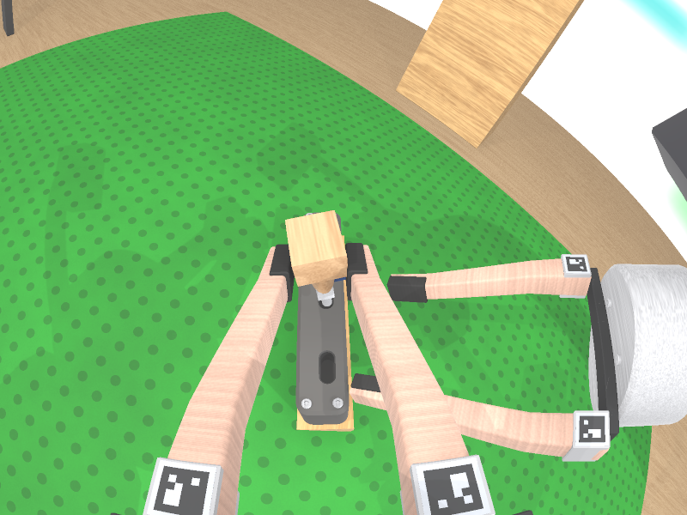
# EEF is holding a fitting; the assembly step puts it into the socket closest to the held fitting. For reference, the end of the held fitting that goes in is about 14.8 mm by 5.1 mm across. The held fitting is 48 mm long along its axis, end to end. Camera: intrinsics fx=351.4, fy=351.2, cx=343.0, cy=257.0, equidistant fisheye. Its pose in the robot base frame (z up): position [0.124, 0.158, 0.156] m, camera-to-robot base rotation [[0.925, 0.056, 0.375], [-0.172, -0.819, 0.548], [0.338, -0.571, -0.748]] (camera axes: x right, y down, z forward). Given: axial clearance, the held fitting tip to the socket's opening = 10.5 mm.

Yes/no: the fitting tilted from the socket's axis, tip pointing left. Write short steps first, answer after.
Tip at [325, 294]
30 mm back along its center line: [319, 261]
If it were straight, that would be at [323, 261]
The difference has a component of 4.0 px left
At about 2.2 px/mm, that's 4.0 / 2.2 = 1.8 mm
Its rear end leans asin(1.8 / 30) = 3° that way, so its tip points right
Final answer: No

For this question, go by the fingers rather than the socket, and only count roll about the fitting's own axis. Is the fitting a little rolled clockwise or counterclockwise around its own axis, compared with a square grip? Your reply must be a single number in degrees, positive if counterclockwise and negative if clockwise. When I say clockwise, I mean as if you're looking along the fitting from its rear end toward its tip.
10

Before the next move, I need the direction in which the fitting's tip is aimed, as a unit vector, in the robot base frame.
[0.39, -0.06, -0.92]

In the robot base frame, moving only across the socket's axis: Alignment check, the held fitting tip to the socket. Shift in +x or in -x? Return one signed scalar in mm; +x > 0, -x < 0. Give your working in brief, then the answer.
Move right ≈ 0.2 mm, along [0.94, -0.08, 0.33]
Move away from the camera ≈ 6.2 mm, along [0.09, 1.00, -0.02]
x: 0.2 × 0.94 + 6.2 × 0.09 = 0.7 mm
Final answer: 0.7

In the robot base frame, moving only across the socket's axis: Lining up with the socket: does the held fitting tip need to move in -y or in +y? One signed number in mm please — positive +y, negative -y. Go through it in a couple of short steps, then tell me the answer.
Move right ≈ 0.2 mm, along [0.94, -0.08, 0.33]
Move away from the camera ≈ 6.2 mm, along [0.09, 1.00, -0.02]
y: 0.2 × -0.08 + 6.2 × 1.0 = 6.2 mm
Final answer: 6.2

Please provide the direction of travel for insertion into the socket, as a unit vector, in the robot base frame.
[0.33, -0.05, -0.94]

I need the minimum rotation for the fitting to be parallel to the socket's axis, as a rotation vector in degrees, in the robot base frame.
[1, 3, 0]

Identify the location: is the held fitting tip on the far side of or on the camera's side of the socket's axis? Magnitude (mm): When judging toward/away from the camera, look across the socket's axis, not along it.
Camera's side, 6.2 mm

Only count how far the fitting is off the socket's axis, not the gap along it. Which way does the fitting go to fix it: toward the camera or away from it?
Away from the camera, 6.2 mm.

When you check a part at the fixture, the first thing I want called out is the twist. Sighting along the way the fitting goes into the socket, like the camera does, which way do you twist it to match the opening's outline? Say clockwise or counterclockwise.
clockwise

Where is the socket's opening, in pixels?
[325, 294]

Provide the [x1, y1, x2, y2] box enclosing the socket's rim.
[319, 282, 332, 307]

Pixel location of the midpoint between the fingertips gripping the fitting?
[319, 257]

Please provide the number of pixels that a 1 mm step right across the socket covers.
1.8

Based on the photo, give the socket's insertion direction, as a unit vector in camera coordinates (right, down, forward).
[0.00, 0.60, 0.80]

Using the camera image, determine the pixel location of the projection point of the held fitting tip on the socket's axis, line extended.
[325, 284]

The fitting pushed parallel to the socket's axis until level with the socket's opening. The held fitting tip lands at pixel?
[326, 304]
